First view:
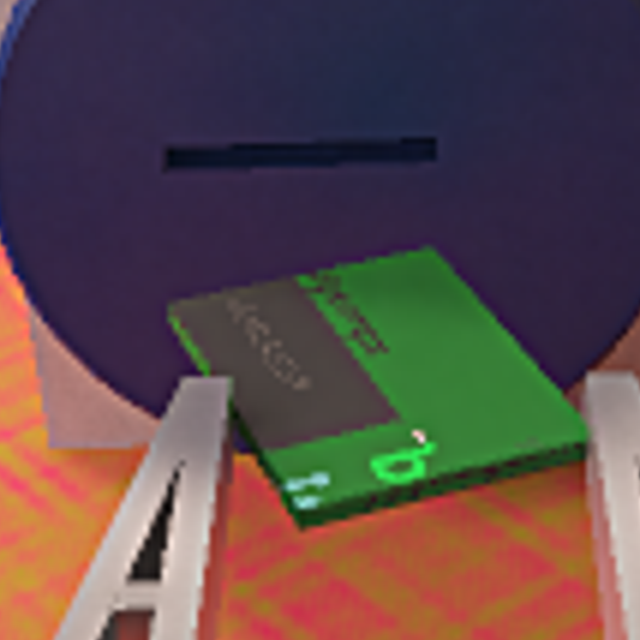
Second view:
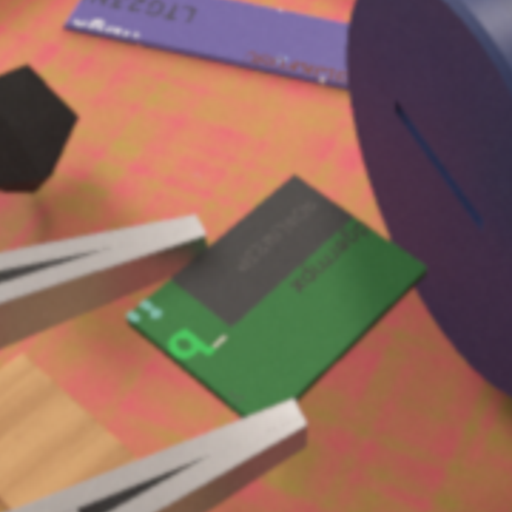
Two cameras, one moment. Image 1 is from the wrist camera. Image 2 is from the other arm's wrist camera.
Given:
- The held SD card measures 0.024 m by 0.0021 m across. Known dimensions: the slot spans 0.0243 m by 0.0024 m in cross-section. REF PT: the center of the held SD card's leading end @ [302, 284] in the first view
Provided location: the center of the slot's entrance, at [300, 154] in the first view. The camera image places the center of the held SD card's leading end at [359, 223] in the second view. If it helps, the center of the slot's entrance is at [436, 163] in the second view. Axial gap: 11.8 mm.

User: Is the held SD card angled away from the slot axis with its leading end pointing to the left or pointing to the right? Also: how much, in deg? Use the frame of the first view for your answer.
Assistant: Left, 22°
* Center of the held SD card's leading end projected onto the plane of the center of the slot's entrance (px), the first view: [307, 218]
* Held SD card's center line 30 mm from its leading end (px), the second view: [203, 365]
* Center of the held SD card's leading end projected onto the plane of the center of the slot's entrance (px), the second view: [434, 193]
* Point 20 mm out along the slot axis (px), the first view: [291, 267]
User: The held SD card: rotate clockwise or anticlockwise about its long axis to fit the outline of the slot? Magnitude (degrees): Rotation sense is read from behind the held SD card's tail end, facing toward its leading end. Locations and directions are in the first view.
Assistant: Anticlockwise, 2°
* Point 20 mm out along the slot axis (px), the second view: [304, 213]
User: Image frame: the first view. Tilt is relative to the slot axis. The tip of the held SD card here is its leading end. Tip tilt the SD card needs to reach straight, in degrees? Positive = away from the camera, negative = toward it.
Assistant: -3°
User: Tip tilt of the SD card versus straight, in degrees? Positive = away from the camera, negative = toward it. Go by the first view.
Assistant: +3°
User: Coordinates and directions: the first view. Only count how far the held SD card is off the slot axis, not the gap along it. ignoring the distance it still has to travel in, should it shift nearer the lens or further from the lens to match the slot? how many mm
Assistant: nearer the lens, 6.2 mm
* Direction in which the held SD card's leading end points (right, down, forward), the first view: [-0.38, -0.53, 0.76]
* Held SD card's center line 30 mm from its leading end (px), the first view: [441, 469]
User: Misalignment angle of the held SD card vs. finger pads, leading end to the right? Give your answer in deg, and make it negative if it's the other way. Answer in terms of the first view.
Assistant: -22
